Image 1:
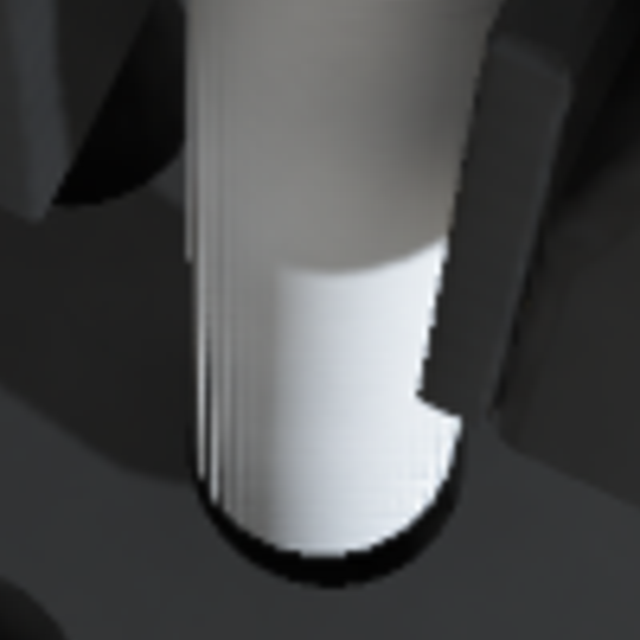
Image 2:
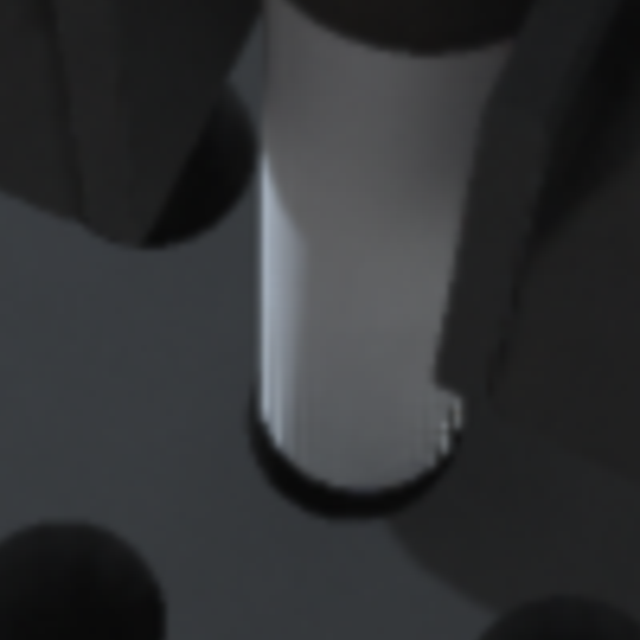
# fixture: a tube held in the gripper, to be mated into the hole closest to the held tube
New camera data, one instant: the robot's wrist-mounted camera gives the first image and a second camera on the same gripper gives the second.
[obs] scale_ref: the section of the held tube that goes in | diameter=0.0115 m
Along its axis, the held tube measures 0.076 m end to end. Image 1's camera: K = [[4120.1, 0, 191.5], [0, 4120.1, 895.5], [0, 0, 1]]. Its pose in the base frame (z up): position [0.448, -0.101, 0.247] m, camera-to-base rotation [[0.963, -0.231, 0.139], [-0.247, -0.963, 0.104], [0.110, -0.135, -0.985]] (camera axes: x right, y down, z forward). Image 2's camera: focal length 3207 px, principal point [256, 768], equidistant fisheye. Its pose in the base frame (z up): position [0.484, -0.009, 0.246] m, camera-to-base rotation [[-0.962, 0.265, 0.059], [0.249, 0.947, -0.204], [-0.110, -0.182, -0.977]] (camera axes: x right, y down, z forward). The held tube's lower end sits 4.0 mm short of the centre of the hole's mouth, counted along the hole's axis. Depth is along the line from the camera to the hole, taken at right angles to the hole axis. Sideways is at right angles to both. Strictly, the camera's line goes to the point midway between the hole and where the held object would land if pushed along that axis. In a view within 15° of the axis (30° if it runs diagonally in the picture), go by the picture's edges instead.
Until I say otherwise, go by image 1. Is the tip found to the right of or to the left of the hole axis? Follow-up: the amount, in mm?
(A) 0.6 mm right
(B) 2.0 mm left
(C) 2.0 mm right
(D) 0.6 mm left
D
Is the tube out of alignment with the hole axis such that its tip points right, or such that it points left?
right
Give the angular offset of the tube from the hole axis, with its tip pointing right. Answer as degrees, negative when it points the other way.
6
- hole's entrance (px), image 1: [327, 450]
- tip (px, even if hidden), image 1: [322, 431]
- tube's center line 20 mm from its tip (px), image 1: [338, 291]
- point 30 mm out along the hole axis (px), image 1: [441, 257]
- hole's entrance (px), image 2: [354, 418]
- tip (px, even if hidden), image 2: [363, 395]
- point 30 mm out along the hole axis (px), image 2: [304, 241]
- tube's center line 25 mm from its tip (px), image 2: [379, 255]
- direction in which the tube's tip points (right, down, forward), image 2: [0.00, 0.16, 0.99]
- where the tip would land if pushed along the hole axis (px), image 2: [368, 415]
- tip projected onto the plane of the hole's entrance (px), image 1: [309, 453]
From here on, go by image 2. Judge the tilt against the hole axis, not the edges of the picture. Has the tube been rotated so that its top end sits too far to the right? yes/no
yes
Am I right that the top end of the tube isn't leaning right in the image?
No
